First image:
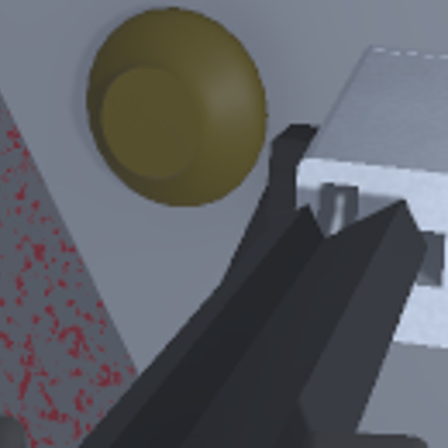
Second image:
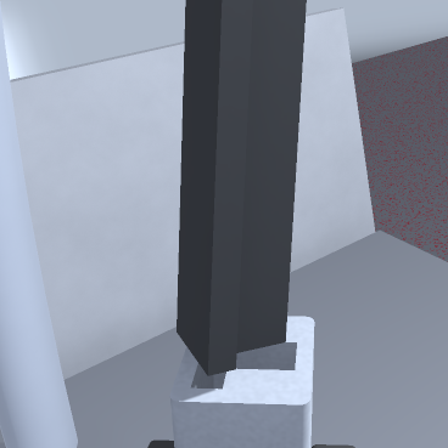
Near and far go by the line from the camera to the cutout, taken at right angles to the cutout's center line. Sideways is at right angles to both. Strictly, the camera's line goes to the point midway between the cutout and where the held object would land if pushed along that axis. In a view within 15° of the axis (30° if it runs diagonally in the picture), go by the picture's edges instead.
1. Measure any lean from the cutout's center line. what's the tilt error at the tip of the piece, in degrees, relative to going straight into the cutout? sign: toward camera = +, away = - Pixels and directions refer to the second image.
+11°
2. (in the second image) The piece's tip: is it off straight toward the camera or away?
Toward, by 11°.
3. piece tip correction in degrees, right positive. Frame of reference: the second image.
4
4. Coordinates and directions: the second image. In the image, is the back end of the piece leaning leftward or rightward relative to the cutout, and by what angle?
Rightward, 4°
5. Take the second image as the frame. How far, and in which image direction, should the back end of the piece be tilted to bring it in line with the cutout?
4° to the left
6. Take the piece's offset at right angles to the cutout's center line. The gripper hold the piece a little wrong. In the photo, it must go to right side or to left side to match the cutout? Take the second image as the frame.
Right side
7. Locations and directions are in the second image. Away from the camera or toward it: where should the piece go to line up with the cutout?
Toward it
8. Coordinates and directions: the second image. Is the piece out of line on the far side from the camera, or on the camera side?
On the far side from the camera, 0.8 mm.
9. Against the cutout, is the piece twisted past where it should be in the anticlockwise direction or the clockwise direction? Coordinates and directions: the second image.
anticlockwise
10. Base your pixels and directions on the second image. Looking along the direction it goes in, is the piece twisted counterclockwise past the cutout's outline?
Yes.
